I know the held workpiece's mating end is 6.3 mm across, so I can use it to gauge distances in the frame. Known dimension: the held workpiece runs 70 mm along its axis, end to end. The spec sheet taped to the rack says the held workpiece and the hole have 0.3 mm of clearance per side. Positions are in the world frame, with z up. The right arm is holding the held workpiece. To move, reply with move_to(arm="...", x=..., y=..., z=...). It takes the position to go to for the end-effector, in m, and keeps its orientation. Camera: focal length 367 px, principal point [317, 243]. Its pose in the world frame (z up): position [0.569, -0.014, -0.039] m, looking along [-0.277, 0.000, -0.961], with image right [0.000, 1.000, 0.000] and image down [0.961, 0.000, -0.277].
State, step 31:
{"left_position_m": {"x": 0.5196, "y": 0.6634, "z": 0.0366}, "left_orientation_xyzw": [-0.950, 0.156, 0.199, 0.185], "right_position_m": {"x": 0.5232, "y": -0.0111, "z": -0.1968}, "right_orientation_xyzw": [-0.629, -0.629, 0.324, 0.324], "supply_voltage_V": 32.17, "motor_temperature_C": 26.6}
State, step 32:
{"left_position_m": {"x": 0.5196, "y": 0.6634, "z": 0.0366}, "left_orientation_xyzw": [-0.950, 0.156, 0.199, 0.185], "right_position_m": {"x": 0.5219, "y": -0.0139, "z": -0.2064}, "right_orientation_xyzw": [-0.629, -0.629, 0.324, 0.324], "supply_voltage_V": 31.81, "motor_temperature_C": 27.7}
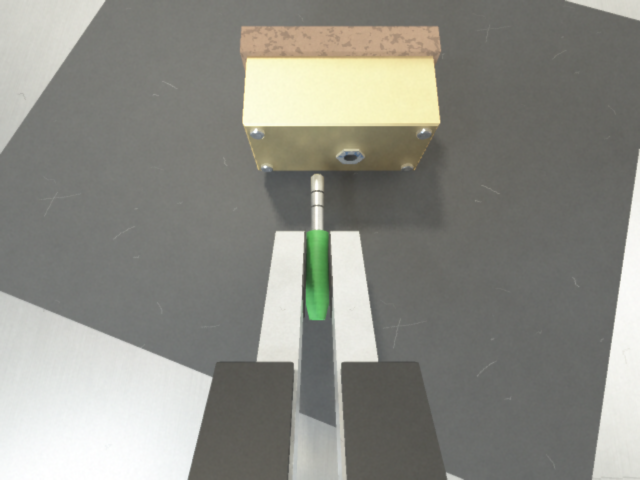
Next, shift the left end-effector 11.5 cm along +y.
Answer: move_to(arm="left", x=0.5196, y=0.7784, z=0.0366)

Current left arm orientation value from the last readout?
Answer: [-0.950, 0.156, 0.199, 0.185]

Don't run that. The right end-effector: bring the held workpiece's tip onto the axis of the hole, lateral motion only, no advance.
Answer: move_to(arm="right", x=0.5219, y=0.0025, z=-0.2032)
